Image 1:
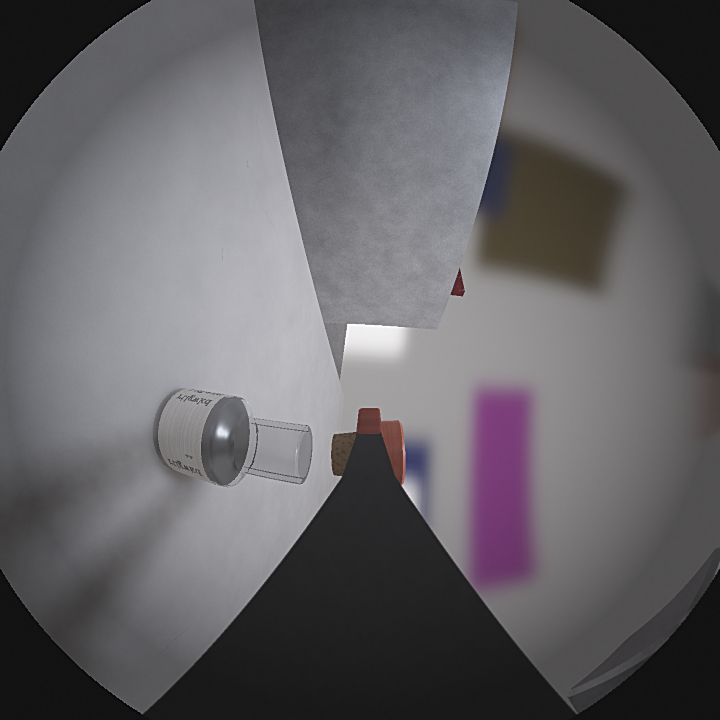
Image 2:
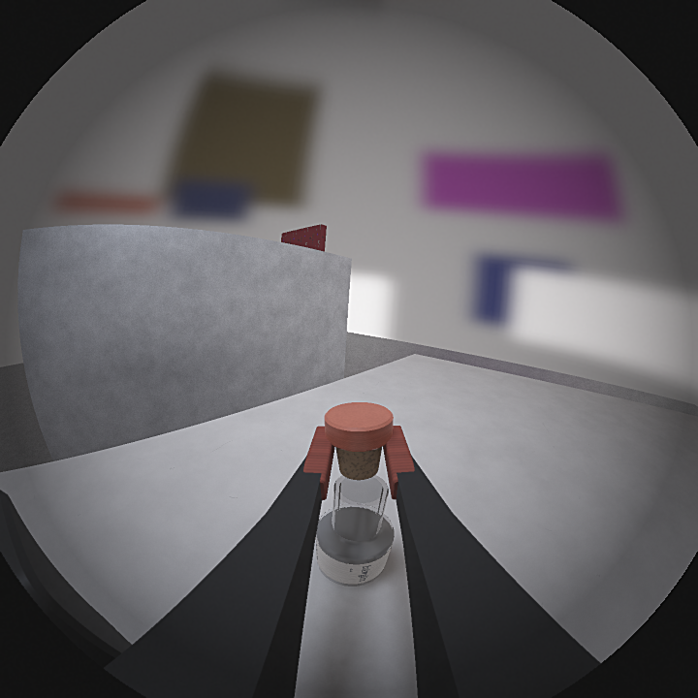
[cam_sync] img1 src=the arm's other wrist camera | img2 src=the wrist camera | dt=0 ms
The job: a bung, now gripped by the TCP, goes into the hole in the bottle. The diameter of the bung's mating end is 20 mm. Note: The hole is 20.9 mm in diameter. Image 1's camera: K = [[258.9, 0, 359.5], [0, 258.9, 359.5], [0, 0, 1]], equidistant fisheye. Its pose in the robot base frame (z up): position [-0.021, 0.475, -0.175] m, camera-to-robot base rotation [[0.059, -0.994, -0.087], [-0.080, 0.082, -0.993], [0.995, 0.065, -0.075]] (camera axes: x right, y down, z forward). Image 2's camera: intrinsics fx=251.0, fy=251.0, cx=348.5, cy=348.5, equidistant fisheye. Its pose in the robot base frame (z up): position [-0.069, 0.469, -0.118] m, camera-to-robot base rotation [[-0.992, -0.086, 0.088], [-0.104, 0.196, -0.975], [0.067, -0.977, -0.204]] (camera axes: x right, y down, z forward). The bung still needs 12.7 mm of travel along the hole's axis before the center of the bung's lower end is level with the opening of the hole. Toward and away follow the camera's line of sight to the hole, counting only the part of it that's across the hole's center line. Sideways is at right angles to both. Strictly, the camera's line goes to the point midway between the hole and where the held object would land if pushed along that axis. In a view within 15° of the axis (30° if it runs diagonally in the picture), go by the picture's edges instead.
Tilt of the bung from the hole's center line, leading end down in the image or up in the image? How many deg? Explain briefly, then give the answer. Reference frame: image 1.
Leading end at (334, 454)
20 mm back along its center line: (383, 454)
If it were straight, that would be at (383, 459)
The difference has a component of 4.9 px up in the image
At about 2.4 px/mm, that's 4.9 / 2.4 = 2.0 mm
Its back end leans asin(2.0 / 20) = 6° that way, so its leading end points down in the image
So: down, 6°
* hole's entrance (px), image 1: (305, 454)
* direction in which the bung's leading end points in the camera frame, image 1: [-1.00, 0.03, 0.04]
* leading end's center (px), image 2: (359, 468)
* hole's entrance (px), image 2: (361, 487)
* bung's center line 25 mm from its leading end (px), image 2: (358, 418)
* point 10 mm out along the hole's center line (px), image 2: (363, 472)
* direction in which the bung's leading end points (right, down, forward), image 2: [0.02, 0.99, 0.15]
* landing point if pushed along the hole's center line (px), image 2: (356, 488)
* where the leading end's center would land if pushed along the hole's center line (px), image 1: (304, 451)
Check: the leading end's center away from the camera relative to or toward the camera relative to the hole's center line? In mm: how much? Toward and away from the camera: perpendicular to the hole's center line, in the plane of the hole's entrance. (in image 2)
toward, 0.8 mm
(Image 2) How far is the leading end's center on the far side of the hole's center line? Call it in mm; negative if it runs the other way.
-0.8
